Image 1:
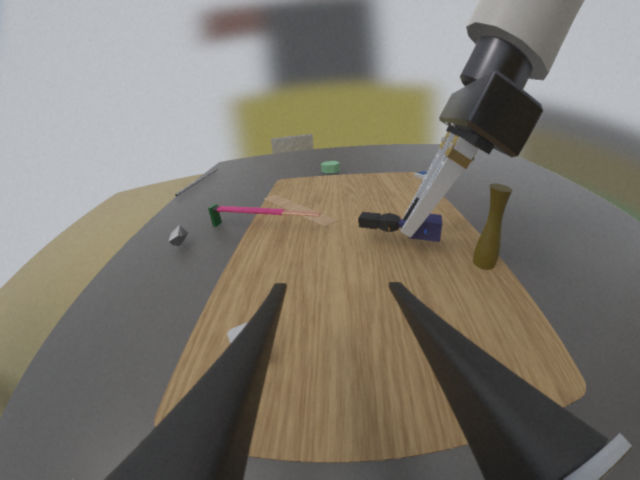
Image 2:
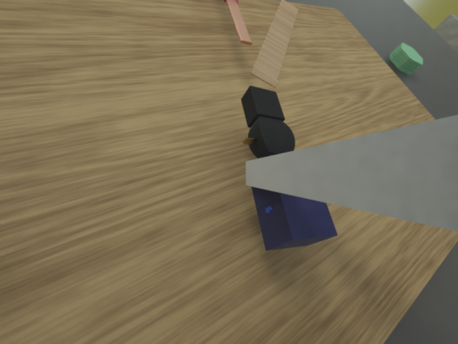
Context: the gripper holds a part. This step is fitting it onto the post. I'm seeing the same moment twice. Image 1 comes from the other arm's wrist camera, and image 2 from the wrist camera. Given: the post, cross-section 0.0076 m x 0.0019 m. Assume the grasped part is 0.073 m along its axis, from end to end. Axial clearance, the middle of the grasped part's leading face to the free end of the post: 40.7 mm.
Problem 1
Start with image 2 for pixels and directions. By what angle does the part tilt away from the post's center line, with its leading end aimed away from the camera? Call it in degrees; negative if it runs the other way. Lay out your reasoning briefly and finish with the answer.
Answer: Leading end at (258, 95)
50 mm back along its center line: (284, 186)
If it were straight, that would be at (289, 186)
The difference has a component of 1.3 px closer to the camera
At about 0.73 px/mm, that's 1.3 / 0.73 = 1.8 mm
Its rear end leans asin(1.8 / 50) = 2° that way, so its leading end points farther from the camera
=> 2
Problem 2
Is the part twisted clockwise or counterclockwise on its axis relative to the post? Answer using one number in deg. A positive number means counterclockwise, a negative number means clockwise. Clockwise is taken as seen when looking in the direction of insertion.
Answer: -4
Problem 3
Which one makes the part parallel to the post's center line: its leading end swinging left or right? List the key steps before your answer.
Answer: Leading end at (258, 95)
50 mm back along its center line: (284, 186)
If it were straight, that would be at (289, 186)
The difference has a component of 4.7 px left
At about 2.45 px/mm, that's 4.7 / 2.45 = 1.9 mm
Its rear end leans asin(1.9 / 50) = 2° that way, so its leading end points right
=> Left
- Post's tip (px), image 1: (319, 214)
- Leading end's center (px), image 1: (360, 219)
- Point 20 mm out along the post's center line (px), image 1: (339, 215)
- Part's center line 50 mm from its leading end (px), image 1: (415, 225)
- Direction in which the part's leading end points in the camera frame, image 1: [-0.93, -0.12, 0.36]
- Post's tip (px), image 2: (246, 42)
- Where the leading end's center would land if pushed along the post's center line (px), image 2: (239, 41)
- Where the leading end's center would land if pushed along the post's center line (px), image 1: (318, 216)
